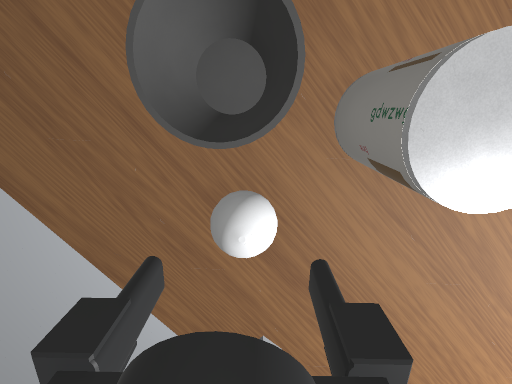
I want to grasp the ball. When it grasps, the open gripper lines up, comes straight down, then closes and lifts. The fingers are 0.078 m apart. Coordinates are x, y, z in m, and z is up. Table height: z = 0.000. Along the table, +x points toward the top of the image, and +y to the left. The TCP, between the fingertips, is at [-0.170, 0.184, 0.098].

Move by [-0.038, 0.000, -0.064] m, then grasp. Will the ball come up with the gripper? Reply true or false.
false
